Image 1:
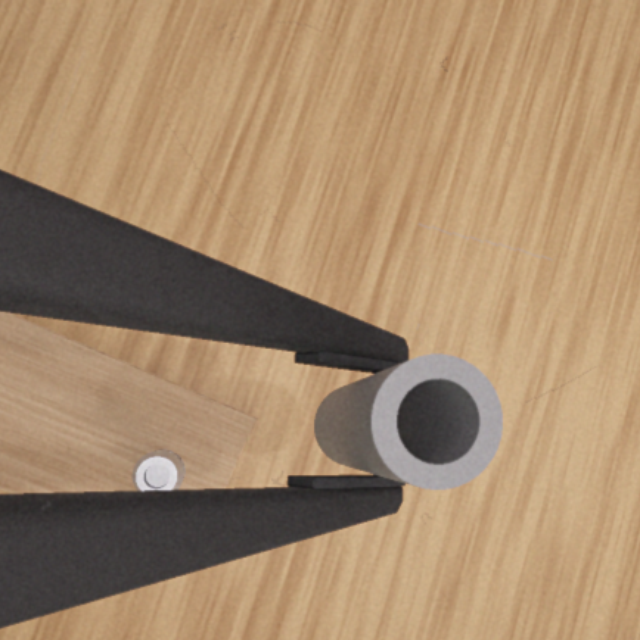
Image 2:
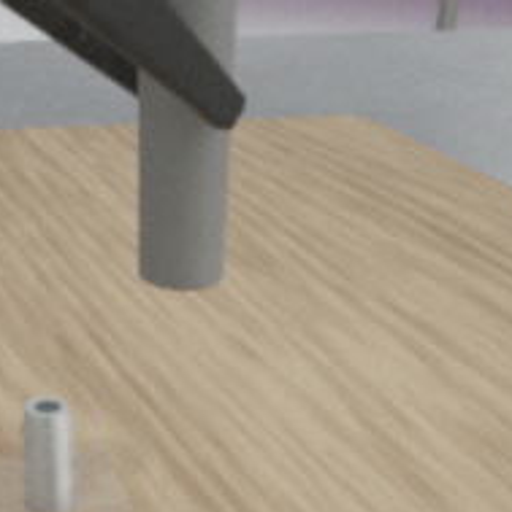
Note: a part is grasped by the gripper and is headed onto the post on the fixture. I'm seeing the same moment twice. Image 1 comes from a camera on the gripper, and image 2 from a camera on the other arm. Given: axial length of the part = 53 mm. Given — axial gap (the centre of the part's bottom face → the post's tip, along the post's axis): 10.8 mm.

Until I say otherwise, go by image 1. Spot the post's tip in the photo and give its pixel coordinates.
[156, 476]

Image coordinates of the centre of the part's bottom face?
[355, 425]

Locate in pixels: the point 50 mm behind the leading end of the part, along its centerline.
[430, 421]

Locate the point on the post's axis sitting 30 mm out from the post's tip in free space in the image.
[142, 488]

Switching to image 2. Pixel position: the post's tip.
[47, 406]

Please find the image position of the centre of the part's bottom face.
[181, 275]

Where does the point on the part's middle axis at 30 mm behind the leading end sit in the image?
[186, 64]

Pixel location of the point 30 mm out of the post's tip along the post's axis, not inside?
[39, 190]

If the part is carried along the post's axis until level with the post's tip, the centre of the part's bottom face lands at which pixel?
[178, 341]

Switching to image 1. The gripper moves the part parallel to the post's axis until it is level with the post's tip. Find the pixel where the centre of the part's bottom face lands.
[344, 426]

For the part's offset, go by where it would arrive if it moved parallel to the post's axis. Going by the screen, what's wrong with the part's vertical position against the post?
It's high

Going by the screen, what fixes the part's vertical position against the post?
Bring it lower

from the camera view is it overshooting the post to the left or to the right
to the right

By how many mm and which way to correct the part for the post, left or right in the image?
31 mm left

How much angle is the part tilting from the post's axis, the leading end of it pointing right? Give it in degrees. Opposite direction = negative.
1

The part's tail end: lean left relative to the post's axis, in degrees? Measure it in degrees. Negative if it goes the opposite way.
1
